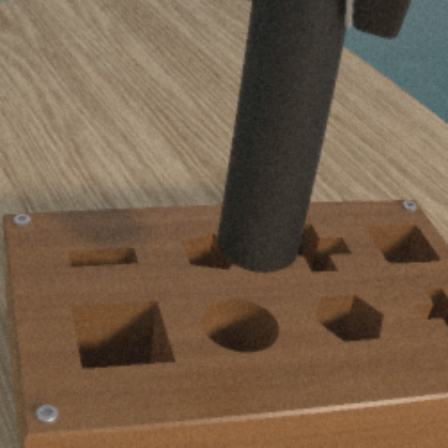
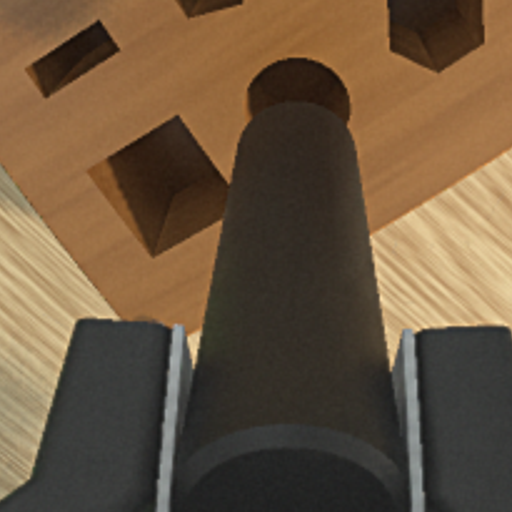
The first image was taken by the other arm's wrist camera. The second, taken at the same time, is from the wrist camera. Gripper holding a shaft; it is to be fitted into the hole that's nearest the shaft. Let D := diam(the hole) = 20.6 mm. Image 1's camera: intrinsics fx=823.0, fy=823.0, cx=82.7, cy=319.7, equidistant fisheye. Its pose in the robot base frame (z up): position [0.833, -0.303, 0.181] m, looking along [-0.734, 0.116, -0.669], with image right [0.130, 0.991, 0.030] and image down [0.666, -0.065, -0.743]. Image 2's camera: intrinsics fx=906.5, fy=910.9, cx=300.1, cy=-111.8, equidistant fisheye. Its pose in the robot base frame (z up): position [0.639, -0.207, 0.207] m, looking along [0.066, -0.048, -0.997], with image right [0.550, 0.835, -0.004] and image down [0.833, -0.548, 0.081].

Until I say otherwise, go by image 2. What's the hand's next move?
It's lined up and straight, so push it straight in.

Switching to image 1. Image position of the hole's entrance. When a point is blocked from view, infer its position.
(240, 325)

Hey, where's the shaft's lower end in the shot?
(256, 250)

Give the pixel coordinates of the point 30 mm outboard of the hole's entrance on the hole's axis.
(259, 231)

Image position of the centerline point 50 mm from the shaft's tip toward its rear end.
(291, 59)

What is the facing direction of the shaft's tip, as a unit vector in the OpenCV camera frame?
[-0.03, 0.74, 0.67]

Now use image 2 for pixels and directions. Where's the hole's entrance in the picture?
(297, 108)

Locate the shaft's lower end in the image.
(296, 155)

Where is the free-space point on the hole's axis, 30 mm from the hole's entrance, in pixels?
(295, 168)

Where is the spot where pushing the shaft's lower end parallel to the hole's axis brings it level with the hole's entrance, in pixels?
(297, 108)

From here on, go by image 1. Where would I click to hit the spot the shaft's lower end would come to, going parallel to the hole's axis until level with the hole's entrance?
(241, 325)
